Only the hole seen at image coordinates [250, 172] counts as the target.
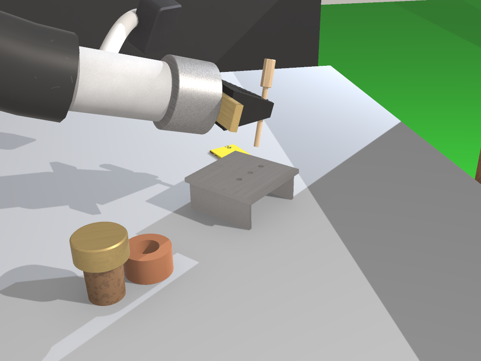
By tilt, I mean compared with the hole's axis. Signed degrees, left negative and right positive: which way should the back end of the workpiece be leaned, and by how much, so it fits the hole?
-9°
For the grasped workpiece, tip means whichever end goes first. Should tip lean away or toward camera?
away
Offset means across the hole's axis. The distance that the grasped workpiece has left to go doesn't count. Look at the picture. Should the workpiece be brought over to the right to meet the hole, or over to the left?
left
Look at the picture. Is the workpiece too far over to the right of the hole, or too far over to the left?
right
